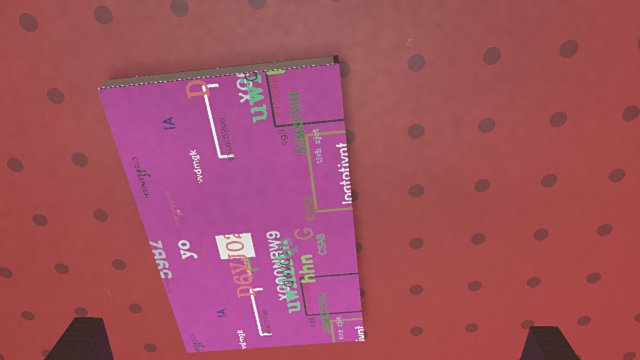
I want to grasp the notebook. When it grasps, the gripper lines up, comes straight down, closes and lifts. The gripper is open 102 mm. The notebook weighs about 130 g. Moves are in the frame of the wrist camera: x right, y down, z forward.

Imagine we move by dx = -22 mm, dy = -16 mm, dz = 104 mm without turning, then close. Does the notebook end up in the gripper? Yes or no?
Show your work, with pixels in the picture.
Open fingertips: (159, 231) and (382, 236)
Their height above the table: 8 mm
Way in: a finger hits the notebook at (159, 251).
Answer: No

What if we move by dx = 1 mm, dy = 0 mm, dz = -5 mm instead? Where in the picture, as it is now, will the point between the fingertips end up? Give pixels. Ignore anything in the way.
(321, 354)

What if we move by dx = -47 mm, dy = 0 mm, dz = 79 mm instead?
(202, 281)
